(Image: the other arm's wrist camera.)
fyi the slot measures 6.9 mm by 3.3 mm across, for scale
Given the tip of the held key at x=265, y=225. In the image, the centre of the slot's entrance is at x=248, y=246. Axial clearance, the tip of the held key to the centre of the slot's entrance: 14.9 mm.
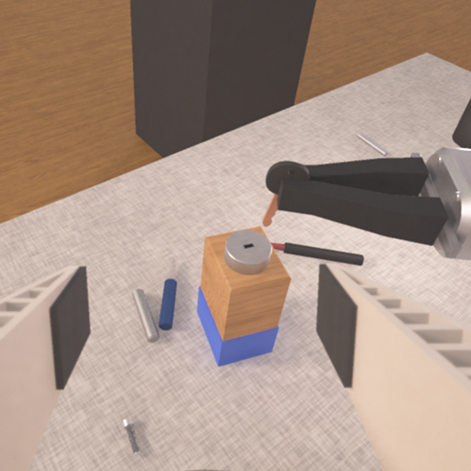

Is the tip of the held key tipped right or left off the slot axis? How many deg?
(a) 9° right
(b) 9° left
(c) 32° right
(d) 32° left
b
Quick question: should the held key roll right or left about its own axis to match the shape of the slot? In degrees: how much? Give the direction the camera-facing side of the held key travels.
Hard to tell from this view: probably between 8° right and 43° right. I'd look again from closer, or from another side.
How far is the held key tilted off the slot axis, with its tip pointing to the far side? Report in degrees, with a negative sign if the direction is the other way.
2
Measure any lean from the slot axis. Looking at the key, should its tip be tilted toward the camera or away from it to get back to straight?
toward
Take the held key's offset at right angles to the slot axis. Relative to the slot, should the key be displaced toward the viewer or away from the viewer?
Toward the viewer
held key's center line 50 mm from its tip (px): x=291, y=170
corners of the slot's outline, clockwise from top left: x=243, y=245, x=252, y=243, x=254, y=246, x=244, y=248
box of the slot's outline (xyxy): [243, 243, 254, 248]
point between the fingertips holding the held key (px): x=279, y=186
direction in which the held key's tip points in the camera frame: [-0.20, 0.66, 0.72]
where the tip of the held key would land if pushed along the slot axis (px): x=262, y=240
